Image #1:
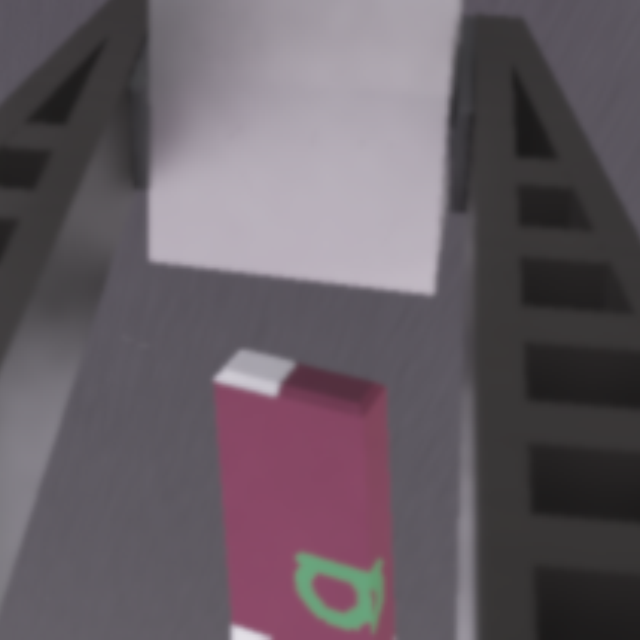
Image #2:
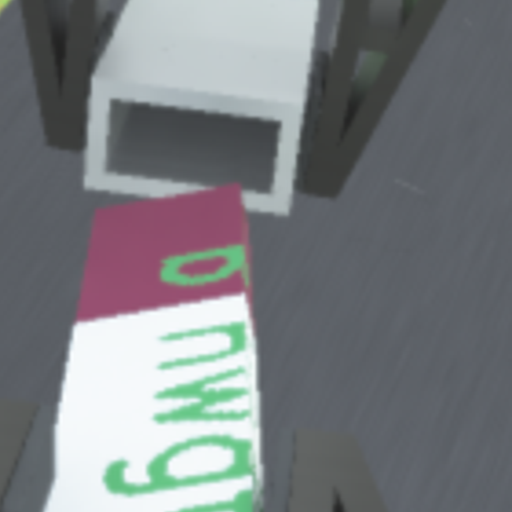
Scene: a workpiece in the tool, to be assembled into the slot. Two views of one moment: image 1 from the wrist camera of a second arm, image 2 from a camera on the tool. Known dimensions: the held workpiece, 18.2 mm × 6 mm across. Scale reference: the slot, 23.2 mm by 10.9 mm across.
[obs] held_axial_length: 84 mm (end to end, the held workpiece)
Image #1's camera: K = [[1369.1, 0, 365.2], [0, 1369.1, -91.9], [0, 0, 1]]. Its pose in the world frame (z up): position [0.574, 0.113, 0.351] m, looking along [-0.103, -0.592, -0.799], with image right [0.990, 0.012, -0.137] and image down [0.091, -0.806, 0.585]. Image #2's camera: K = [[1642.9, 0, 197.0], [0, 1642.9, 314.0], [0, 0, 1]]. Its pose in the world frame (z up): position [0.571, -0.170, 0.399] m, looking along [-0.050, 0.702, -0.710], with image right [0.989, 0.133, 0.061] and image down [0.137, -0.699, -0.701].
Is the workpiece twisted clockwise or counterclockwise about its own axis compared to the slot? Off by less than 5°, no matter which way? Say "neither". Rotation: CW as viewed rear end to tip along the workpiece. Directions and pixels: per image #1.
counterclockwise

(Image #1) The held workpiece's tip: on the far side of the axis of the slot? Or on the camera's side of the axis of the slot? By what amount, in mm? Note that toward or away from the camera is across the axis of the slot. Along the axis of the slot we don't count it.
far side, 1.5 mm

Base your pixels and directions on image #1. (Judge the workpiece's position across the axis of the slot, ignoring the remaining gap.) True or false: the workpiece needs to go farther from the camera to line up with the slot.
False

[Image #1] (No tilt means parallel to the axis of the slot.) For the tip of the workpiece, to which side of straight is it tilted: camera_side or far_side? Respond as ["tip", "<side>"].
["tip", "far_side"]

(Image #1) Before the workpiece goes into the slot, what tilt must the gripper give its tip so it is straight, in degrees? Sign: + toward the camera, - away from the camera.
+4.0°

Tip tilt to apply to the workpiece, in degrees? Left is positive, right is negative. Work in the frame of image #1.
-4.7°

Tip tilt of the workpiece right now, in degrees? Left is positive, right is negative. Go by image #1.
+4.7°
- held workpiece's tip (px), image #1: (298, 375)
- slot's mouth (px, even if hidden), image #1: (304, 232)
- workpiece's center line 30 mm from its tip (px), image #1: (311, 601)
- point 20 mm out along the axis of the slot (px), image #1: (297, 390)
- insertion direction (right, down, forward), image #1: [0.05, -0.94, -0.33]
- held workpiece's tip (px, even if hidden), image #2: (172, 215)
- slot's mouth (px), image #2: (191, 147)
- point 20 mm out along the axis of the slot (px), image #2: (174, 207)
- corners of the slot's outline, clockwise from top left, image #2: (109, 98), (281, 120), (272, 195), (104, 172)
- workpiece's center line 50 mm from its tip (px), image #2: (160, 406)
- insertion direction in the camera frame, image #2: [0.11, -0.47, 0.88]
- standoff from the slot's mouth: 19.2 mm
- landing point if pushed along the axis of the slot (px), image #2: (189, 157)
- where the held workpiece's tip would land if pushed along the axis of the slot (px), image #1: (304, 224)
